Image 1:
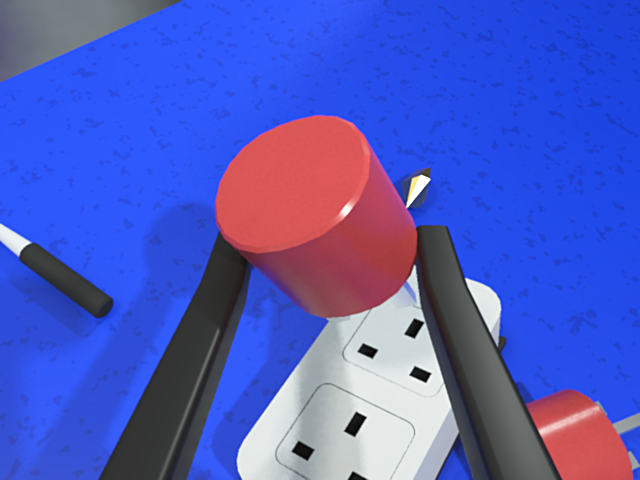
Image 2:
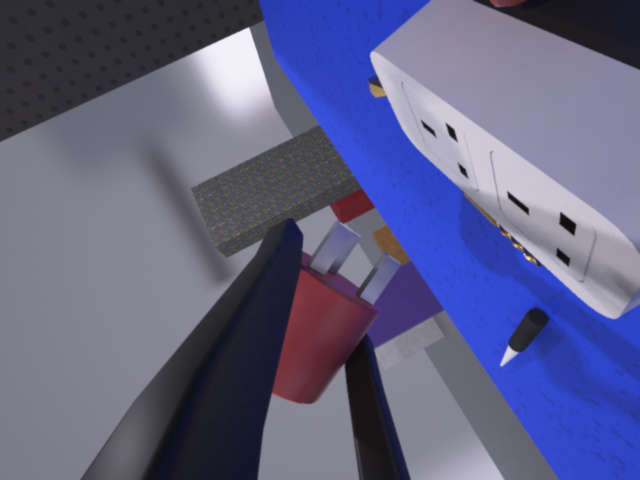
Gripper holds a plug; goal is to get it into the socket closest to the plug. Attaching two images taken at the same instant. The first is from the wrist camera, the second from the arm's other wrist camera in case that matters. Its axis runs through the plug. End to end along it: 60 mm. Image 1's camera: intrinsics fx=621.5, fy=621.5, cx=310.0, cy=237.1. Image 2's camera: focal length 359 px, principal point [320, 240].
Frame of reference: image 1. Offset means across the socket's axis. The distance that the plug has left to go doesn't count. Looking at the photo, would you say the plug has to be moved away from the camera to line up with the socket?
Yes

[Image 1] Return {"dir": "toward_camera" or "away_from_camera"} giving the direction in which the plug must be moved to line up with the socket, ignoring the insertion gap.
{"dir": "away_from_camera"}

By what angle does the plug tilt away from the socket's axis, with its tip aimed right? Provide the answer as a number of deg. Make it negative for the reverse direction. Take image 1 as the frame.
+16

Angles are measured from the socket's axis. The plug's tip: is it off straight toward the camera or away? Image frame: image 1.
Away, by 10°.

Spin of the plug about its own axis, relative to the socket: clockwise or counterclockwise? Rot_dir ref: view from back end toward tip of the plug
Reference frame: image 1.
counterclockwise

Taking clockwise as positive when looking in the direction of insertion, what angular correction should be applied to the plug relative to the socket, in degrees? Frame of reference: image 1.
32°

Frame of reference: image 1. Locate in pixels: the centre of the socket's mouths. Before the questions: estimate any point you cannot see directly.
[405, 343]

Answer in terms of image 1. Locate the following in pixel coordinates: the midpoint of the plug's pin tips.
[371, 283]

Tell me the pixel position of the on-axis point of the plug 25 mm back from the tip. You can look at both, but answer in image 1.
[341, 246]

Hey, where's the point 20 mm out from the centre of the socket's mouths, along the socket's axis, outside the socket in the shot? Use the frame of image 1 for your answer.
[401, 311]

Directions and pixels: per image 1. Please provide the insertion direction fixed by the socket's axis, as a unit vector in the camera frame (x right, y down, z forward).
[0.17, 0.68, 0.71]

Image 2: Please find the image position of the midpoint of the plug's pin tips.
[360, 235]

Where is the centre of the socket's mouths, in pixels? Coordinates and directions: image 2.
[440, 139]

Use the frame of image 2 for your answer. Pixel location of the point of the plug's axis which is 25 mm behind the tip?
[323, 290]

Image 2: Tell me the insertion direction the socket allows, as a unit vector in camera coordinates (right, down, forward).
[0.78, -0.61, -0.16]

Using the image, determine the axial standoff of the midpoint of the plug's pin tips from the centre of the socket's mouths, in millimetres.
44.1

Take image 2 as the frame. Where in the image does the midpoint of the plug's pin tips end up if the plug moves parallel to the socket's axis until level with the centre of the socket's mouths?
[459, 160]

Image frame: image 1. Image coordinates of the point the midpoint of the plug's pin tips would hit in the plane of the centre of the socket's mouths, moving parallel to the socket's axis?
[383, 357]

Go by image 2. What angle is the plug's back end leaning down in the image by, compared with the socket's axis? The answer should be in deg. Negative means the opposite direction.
+18
